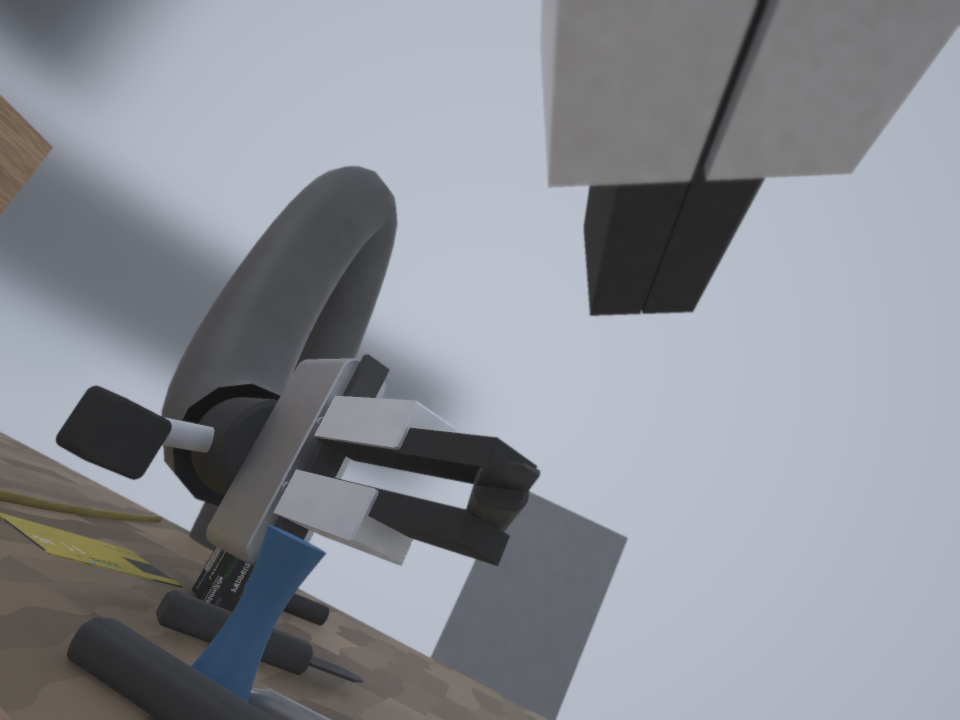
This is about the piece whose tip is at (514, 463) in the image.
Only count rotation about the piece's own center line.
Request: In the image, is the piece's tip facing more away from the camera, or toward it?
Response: toward
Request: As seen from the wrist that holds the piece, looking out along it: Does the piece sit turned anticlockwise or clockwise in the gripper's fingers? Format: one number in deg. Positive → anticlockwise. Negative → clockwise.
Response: -17
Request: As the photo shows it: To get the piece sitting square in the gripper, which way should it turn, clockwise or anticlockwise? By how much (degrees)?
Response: clockwise, 17 deg
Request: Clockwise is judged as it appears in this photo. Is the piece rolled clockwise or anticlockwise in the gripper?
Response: anticlockwise
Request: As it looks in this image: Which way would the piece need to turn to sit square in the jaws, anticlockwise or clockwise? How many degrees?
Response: clockwise, 17 deg
